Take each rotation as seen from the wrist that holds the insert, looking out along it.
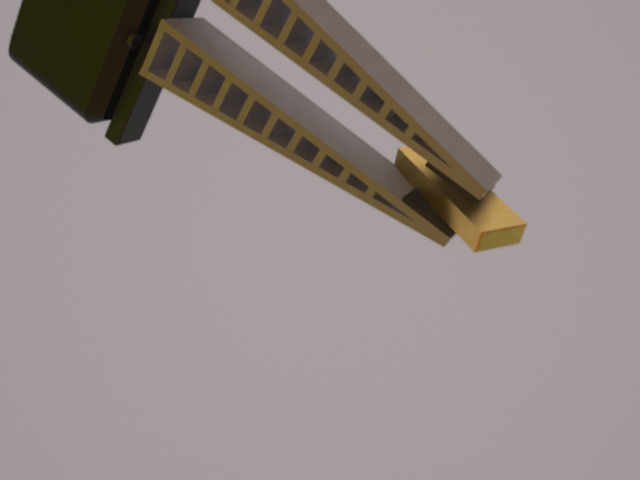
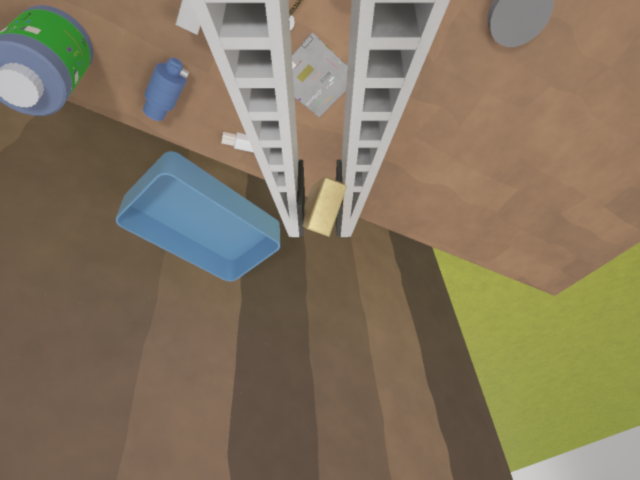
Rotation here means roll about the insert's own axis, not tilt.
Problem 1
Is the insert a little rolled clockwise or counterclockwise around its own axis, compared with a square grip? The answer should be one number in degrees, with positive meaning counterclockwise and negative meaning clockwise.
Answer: -19
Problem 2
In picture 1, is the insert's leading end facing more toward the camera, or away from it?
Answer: toward
